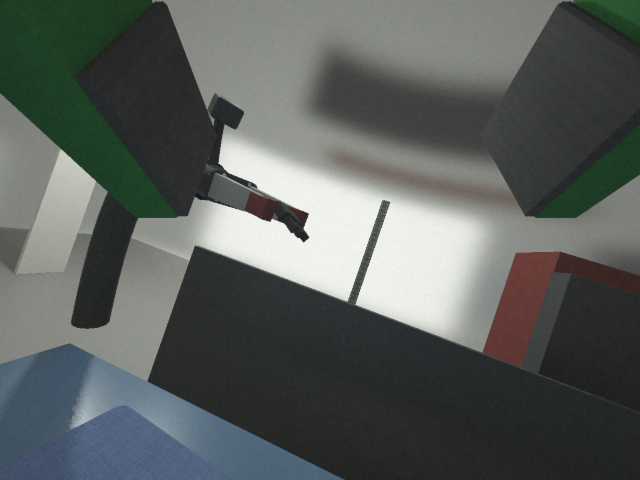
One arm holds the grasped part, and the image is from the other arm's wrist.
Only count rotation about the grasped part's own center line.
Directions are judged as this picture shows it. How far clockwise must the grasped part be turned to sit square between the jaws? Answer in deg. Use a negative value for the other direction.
-18

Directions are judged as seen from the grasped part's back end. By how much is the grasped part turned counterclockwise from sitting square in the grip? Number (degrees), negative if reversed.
18

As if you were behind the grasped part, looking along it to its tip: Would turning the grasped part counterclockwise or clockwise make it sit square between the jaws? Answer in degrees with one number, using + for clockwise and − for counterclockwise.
18

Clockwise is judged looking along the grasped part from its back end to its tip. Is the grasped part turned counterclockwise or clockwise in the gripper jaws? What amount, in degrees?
18 degrees counterclockwise
